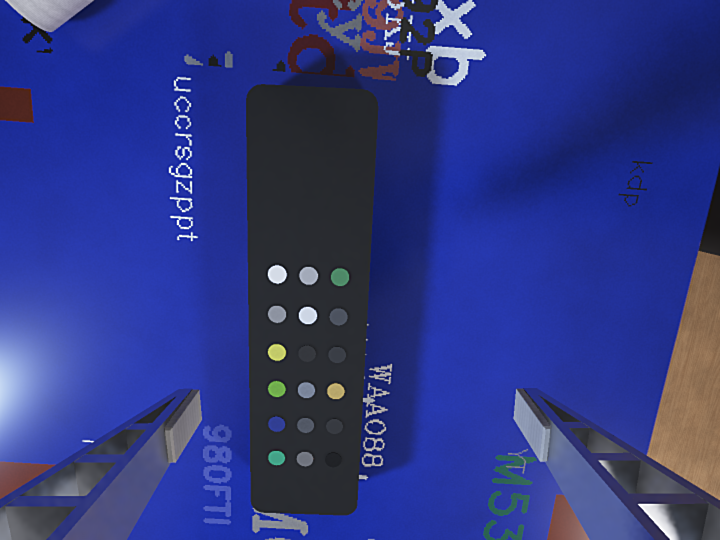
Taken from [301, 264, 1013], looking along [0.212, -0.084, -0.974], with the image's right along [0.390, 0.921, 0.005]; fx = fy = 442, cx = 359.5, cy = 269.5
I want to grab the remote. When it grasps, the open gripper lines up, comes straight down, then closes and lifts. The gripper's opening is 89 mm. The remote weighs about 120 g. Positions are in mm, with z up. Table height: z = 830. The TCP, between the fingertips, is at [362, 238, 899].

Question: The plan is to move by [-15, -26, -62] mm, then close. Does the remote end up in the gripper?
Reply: Yes

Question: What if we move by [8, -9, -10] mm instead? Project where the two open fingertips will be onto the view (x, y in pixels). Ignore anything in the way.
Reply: [196, 418] and [482, 417]

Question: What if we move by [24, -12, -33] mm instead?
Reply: [233, 423] and [473, 423]

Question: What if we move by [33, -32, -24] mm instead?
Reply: [187, 476] and [435, 475]

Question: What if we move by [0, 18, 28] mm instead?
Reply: [229, 443] and [637, 441]

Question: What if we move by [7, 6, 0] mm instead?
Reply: [231, 416] and [541, 415]

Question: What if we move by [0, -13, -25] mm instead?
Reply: [193, 379] and [454, 378]

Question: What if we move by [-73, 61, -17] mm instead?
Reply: [295, 71] and [617, 71]

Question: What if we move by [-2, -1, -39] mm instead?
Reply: [233, 345] and [475, 345]
